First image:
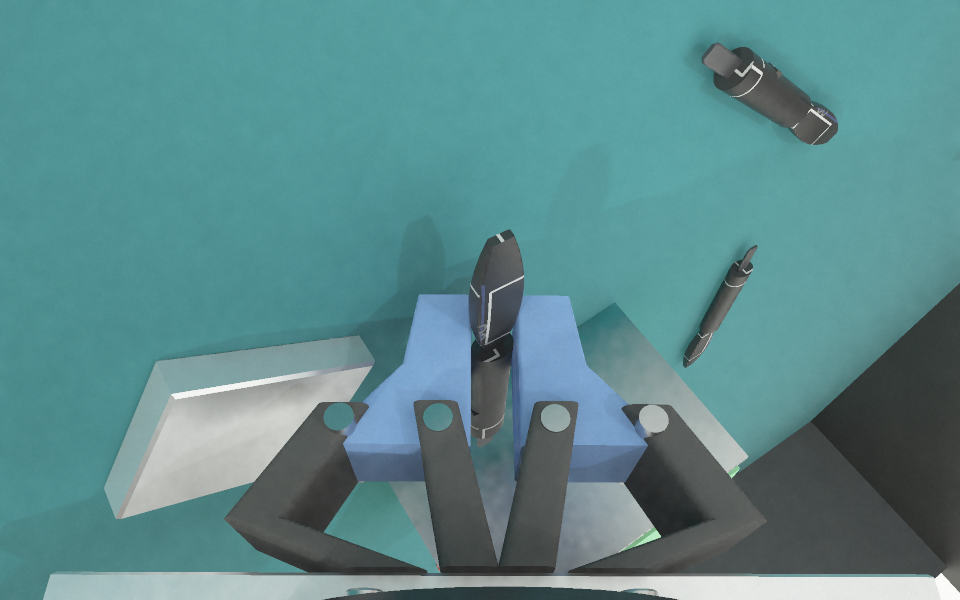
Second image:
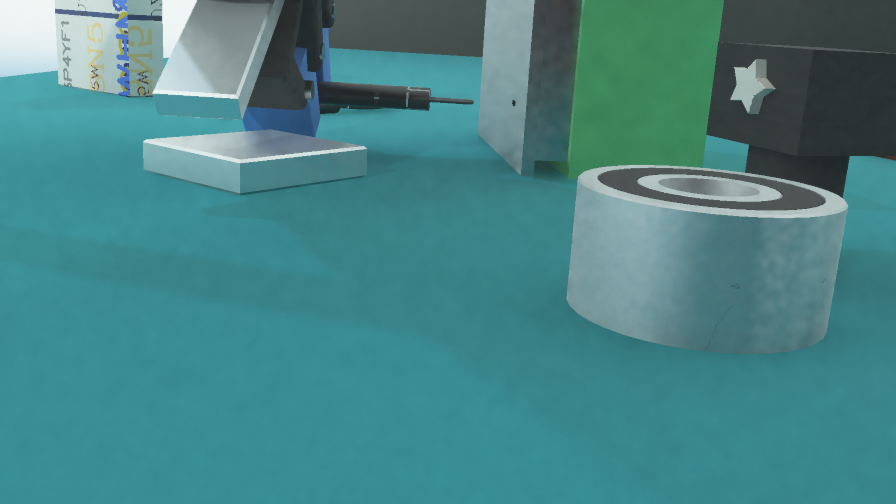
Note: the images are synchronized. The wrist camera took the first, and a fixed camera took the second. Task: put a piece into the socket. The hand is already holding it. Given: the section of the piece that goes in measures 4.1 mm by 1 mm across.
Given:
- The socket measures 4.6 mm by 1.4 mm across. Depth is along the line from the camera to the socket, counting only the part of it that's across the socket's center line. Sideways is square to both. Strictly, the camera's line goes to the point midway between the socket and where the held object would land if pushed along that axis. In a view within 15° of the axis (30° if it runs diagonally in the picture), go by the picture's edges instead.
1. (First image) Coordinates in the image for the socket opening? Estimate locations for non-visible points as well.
x=462, y=475
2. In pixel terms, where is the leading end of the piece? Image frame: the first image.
x=484, y=443
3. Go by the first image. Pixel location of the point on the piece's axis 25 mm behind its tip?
x=487, y=401
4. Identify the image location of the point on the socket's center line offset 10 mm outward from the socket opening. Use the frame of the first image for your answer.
x=457, y=465
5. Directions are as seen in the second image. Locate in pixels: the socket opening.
x=513, y=103
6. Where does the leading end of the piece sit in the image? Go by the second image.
x=473, y=102
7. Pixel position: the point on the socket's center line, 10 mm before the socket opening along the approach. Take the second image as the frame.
x=475, y=101
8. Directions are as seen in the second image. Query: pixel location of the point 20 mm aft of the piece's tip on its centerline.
x=398, y=97
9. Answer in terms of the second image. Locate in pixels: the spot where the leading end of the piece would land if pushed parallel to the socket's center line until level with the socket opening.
x=507, y=103
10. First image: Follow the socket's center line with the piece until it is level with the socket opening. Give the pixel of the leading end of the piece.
x=488, y=453
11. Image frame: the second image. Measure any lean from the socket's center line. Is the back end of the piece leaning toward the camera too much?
No
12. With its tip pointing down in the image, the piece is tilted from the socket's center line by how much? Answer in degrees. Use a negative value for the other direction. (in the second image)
1
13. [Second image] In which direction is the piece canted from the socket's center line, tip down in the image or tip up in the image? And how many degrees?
1 degree down
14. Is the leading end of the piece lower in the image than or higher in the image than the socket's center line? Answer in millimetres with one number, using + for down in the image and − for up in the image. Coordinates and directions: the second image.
0.3
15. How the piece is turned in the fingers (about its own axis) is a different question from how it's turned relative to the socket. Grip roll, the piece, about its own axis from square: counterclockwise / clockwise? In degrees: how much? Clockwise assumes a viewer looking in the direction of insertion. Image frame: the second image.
31 degrees counterclockwise
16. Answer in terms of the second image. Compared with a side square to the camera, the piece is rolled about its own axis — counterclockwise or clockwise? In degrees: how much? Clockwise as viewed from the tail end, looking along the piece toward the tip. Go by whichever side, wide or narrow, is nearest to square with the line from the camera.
Can't tell exactly from this view: probably between 18 degrees clockwise and 12 degrees counterclockwise. I'd look again from closer, or from another side.
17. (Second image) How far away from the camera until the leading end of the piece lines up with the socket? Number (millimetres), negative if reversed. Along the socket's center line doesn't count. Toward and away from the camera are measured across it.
-8.4
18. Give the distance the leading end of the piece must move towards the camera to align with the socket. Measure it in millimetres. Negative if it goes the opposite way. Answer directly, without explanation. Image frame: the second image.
8.4
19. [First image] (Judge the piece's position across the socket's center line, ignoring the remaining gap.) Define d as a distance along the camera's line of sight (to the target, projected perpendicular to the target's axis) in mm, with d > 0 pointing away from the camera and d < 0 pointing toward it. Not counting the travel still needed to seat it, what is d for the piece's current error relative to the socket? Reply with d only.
2.1
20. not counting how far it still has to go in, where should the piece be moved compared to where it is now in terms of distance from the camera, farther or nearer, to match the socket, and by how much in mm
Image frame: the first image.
nearer, 2.1 mm
